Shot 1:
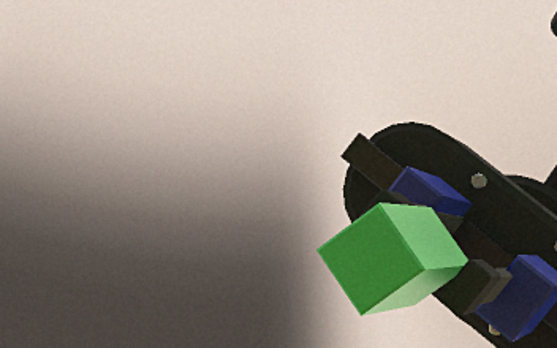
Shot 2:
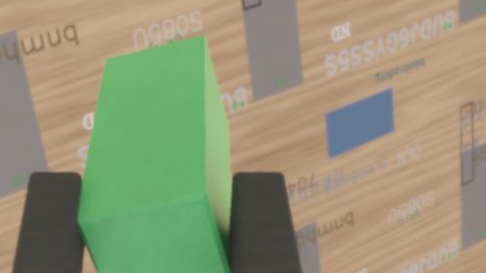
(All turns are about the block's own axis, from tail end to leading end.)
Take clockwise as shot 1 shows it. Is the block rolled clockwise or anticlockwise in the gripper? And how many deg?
16 deg clockwise

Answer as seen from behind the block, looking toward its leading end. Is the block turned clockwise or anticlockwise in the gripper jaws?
anticlockwise

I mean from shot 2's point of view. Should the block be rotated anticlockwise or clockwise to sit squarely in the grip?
clockwise
